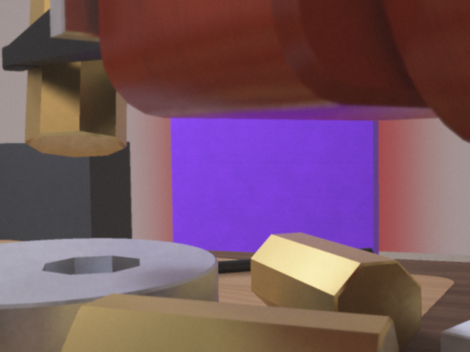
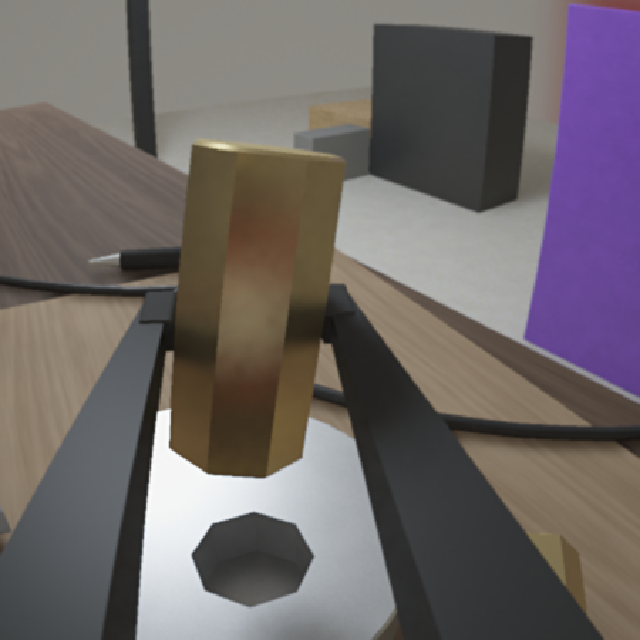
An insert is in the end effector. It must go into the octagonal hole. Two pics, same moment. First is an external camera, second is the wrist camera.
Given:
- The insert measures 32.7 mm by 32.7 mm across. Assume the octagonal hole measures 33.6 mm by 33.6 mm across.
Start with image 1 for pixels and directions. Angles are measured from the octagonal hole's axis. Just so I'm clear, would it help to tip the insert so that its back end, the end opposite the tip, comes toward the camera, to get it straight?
Yes
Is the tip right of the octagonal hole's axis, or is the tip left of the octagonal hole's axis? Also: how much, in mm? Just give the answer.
Left, 4 mm
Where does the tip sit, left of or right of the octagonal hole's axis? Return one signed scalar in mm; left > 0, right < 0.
4
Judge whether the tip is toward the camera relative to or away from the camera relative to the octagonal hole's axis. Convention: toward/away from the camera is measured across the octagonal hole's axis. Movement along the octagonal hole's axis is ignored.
Away
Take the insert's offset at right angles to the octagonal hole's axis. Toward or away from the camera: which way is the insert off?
Away from the camera
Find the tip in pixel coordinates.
(76, 146)
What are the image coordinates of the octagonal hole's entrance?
(92, 264)
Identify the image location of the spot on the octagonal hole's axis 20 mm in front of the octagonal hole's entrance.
(91, 208)
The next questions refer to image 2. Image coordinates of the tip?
(234, 443)
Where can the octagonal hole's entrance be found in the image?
(252, 556)
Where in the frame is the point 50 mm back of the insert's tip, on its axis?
(255, 250)
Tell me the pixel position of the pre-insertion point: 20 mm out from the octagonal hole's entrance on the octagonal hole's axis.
(248, 515)
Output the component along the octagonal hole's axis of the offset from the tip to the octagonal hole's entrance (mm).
42 mm
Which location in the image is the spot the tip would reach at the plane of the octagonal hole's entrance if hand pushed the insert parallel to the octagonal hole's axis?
(244, 541)
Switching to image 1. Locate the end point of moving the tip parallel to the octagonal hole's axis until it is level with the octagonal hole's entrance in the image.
(79, 262)
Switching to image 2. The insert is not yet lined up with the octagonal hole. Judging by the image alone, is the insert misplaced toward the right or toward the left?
Toward the left
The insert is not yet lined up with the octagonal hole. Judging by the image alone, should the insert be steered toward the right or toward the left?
Toward the right
